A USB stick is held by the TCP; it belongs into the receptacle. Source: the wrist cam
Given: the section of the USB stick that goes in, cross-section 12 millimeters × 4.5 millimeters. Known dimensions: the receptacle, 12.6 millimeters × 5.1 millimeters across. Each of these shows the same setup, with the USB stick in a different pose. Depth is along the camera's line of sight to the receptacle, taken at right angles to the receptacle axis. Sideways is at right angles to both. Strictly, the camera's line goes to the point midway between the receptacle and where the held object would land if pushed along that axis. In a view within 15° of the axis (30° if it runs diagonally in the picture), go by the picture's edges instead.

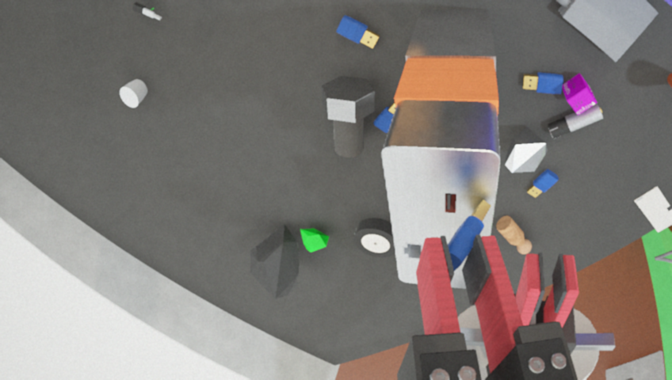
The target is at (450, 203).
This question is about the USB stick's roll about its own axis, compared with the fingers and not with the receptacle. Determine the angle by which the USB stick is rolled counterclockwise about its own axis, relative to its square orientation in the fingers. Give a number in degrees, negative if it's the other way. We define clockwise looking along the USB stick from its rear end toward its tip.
-9
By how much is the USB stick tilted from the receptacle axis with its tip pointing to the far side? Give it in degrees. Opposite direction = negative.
-1
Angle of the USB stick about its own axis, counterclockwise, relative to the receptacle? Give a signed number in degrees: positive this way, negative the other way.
-23
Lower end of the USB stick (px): (481, 209)

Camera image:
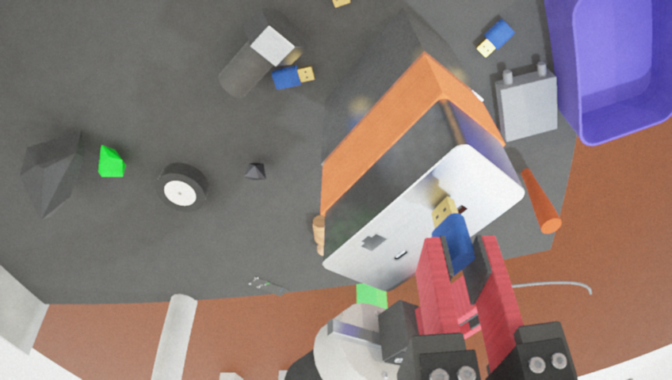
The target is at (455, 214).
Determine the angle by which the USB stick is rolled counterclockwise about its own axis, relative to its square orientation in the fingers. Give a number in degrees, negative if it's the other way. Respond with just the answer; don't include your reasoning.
-28
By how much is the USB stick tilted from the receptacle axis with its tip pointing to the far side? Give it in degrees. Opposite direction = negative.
1
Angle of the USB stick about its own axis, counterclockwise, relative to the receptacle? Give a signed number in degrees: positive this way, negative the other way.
7
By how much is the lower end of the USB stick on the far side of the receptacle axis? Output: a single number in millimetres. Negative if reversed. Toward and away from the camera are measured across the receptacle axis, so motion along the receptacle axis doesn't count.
-9.4
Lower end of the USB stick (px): (442, 206)

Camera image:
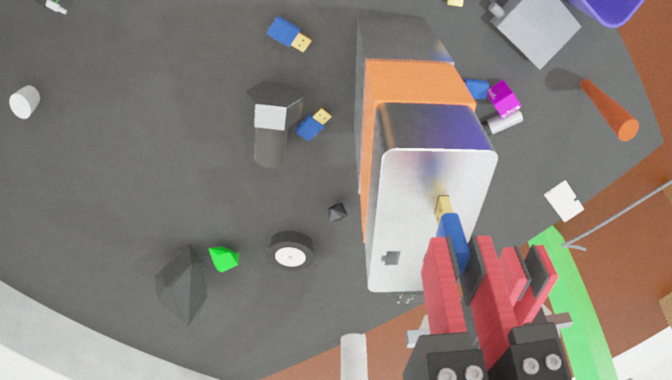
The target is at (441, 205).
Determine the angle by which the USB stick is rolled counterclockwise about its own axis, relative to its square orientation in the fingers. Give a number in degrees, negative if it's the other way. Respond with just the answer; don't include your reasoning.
0
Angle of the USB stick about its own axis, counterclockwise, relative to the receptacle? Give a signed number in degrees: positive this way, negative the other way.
0
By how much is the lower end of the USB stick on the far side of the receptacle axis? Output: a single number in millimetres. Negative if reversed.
0.1
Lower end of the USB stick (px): (441, 205)

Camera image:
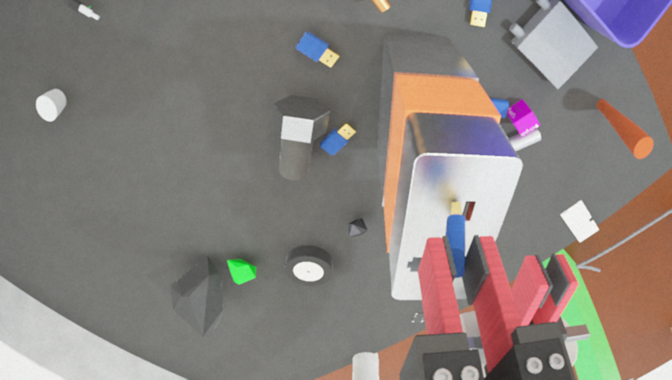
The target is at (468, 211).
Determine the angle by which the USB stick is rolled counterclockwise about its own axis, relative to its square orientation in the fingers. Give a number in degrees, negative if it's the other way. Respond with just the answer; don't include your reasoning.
12
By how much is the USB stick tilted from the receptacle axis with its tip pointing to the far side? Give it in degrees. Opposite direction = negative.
9
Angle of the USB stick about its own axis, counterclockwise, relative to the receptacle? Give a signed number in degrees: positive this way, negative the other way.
13
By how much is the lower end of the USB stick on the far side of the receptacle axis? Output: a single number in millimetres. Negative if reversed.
-3.6
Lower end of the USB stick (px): (456, 212)
